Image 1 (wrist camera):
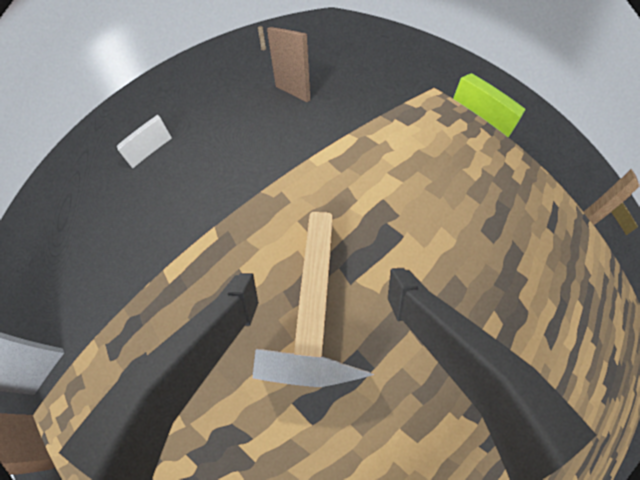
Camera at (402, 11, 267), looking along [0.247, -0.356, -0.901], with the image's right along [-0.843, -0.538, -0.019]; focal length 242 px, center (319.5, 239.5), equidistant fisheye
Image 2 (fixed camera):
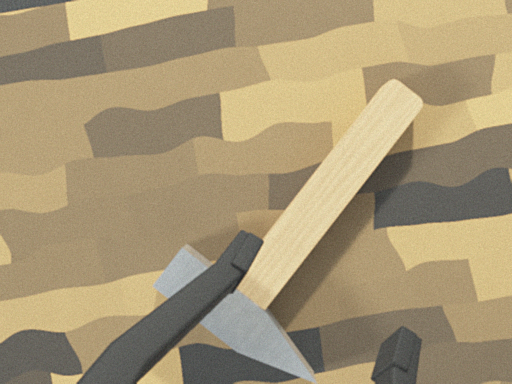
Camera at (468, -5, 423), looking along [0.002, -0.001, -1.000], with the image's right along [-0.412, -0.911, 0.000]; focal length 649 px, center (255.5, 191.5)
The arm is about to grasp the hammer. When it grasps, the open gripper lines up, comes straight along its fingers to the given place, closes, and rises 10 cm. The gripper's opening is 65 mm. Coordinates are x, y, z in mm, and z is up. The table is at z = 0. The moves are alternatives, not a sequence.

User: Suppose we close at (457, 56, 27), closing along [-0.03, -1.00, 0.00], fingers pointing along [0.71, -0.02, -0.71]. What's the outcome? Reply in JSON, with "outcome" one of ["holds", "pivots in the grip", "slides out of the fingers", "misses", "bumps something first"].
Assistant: {"outcome": "slides out of the fingers"}

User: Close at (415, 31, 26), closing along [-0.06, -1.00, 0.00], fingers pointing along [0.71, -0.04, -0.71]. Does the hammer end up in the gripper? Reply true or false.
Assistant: false
